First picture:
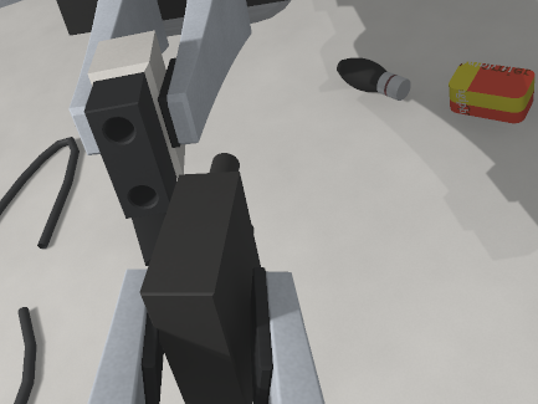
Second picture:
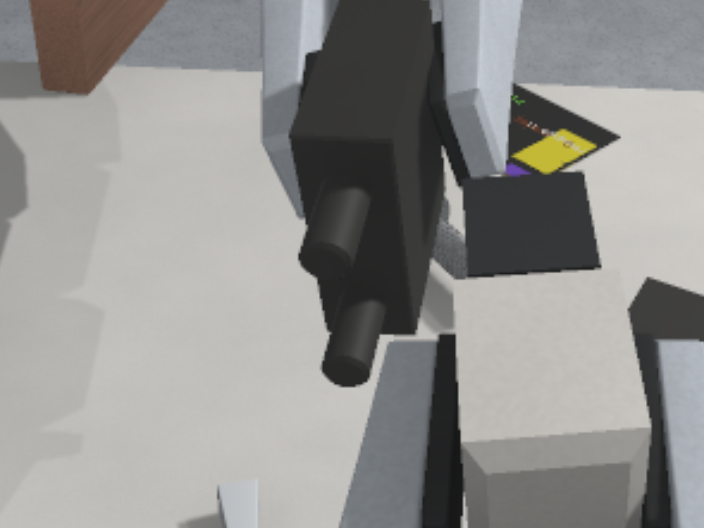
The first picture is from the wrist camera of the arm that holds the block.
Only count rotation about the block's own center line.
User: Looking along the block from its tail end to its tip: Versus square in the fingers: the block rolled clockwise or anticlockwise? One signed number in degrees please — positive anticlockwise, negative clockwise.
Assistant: +12.6

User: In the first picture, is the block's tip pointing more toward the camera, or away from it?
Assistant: away

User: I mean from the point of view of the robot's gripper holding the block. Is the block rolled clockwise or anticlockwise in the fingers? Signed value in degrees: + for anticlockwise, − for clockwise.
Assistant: +12.6

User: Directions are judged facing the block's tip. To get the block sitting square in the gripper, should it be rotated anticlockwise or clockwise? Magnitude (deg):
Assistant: 12.6° anticlockwise

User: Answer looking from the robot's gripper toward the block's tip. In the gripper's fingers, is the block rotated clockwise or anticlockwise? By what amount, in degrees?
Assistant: 12.6° anticlockwise
